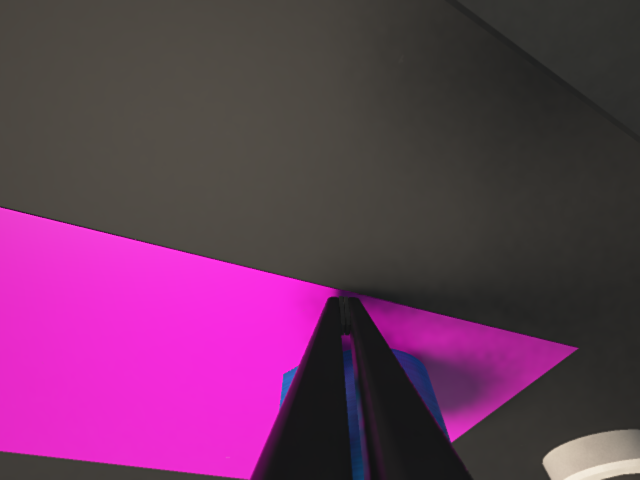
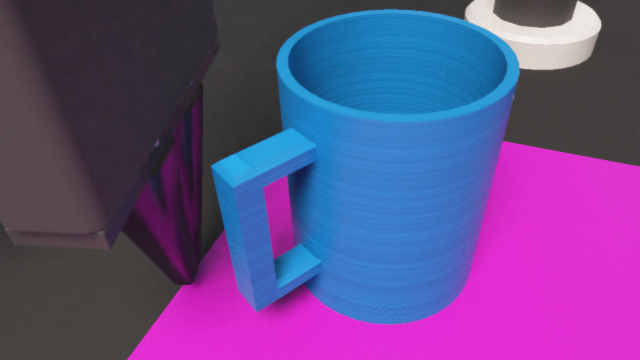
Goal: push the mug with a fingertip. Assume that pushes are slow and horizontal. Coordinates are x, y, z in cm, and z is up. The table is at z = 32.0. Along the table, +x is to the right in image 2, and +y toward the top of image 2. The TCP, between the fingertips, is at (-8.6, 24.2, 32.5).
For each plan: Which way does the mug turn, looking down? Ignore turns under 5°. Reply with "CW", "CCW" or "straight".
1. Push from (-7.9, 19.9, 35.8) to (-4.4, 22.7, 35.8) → straight
